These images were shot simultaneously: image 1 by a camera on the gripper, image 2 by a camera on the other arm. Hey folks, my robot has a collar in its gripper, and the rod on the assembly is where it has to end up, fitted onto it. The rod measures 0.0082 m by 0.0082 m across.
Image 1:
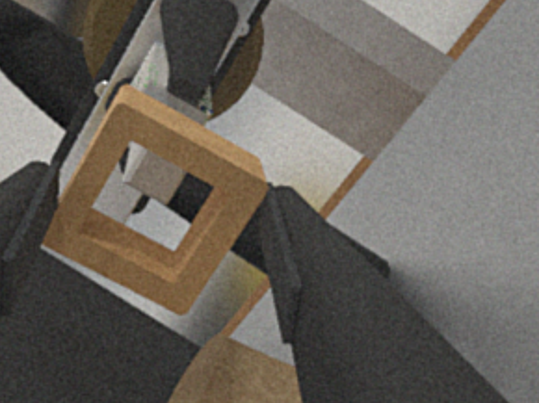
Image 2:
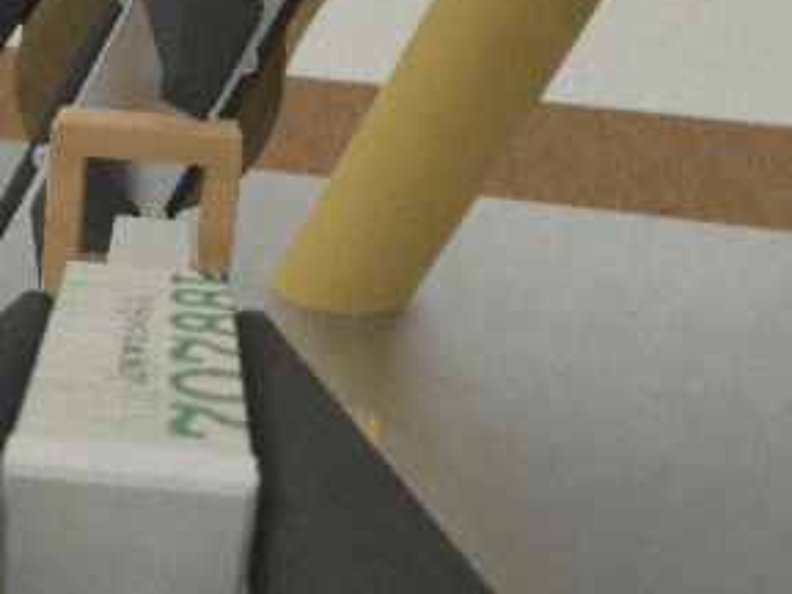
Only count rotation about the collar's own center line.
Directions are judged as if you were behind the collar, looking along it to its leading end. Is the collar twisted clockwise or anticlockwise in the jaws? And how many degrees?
clockwise, 24°

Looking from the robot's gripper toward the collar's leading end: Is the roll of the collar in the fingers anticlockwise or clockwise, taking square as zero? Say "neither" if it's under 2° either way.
clockwise

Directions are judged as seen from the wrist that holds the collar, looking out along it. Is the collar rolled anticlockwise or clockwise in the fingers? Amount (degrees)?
clockwise, 24°

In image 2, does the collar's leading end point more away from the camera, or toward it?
toward

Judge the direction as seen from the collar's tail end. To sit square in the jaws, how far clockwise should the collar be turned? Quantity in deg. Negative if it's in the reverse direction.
-24
